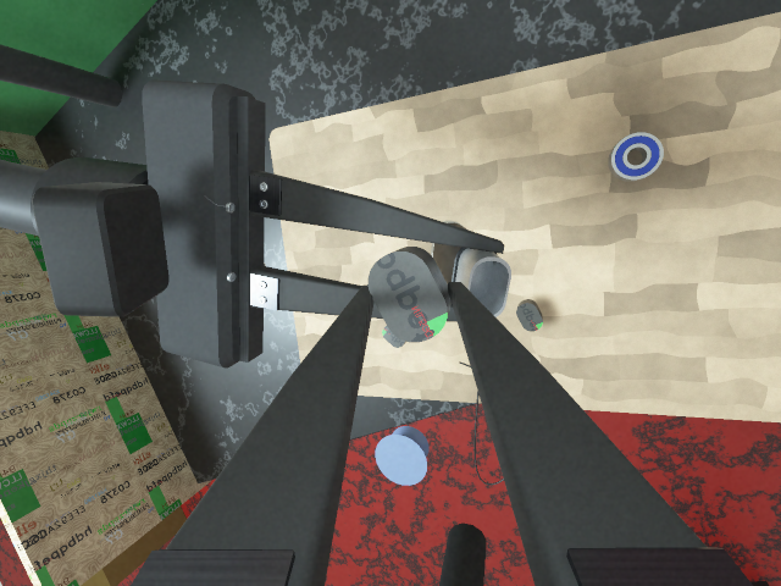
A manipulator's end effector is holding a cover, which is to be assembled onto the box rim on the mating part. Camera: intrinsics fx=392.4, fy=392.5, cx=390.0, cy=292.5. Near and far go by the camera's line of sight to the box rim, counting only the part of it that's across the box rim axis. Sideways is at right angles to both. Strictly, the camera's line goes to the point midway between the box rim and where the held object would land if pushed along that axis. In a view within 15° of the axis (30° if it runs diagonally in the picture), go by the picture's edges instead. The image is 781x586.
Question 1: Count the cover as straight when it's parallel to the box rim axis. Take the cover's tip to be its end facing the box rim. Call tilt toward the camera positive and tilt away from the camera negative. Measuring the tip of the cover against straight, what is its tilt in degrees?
-12.4°
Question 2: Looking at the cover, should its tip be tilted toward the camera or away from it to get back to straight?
toward
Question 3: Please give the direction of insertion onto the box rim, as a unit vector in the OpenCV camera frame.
[-0.02, -0.30, 0.95]
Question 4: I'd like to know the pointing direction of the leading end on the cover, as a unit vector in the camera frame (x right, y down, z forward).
[0.22, -0.19, 0.96]
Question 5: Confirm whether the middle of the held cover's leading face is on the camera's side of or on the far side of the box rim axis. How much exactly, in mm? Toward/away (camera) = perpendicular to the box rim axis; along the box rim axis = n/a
camera's side, 18.4 mm
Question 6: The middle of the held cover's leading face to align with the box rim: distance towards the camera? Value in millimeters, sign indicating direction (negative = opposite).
-18.4
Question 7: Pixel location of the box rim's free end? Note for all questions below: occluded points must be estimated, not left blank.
(488, 289)
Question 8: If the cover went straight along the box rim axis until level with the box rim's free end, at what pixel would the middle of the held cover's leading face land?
(415, 282)
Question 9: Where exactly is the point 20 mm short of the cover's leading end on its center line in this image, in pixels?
(407, 297)
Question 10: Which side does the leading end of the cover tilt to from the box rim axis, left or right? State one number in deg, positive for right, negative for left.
8.4
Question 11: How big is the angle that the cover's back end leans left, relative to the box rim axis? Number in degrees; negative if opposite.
8.4
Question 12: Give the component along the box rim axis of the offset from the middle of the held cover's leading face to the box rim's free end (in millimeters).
6.4 mm
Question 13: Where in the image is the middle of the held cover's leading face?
(416, 286)
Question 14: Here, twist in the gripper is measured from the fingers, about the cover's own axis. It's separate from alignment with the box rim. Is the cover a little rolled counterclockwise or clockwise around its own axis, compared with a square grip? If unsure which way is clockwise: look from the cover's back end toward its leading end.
counterclockwise
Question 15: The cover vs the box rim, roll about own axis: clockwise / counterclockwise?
counterclockwise
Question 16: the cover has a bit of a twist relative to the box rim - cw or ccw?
ccw
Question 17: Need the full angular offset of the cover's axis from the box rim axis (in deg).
15.0°
